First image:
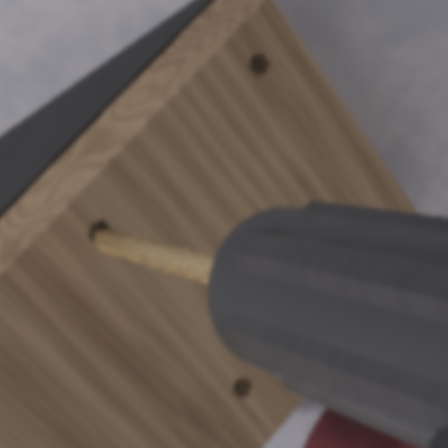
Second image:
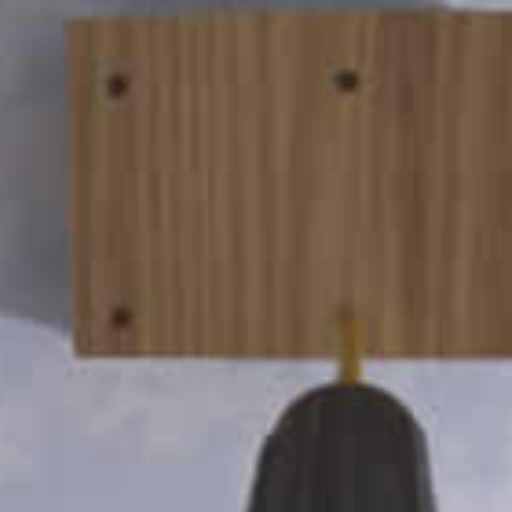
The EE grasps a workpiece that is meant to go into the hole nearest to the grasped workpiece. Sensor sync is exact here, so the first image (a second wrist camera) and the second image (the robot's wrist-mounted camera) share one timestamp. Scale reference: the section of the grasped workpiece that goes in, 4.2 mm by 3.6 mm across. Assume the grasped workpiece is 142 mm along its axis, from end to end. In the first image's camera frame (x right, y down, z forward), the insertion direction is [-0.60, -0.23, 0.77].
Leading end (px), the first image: (104, 239)
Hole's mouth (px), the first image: (100, 232)
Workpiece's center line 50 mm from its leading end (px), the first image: (218, 271)
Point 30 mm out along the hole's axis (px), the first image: (182, 261)
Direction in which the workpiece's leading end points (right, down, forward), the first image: [-0.50, -0.17, 0.85]
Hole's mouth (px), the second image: (348, 318)
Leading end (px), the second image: (351, 315)
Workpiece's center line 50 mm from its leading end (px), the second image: (349, 404)
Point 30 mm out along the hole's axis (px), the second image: (340, 344)
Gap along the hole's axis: 0.0014 m
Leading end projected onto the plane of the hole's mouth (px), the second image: (352, 314)
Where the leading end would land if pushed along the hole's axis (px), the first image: (100, 238)
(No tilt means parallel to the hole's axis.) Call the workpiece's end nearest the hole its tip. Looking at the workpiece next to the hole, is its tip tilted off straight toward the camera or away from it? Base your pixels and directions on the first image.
Its tip is tilted off away from the camera.
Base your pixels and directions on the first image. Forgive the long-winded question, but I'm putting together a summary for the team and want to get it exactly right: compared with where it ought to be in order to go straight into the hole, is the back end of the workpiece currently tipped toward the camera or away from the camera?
Toward
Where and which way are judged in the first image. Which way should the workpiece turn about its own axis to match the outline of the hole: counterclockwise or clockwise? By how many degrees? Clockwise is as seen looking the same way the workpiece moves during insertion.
Unclear from this view: probably between 12.0° clockwise and 18.0° counterclockwise. A closer look or another angle would help.
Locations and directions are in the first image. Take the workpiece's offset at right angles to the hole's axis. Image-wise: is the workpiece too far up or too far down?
Too far down
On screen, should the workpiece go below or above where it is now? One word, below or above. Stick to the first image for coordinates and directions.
above
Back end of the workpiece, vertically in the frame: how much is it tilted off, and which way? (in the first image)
1.6°, up
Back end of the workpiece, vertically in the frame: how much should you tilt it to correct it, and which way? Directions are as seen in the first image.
1.6°, down
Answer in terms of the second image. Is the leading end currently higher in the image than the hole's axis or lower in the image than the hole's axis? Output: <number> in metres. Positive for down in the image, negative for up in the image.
-0.0008
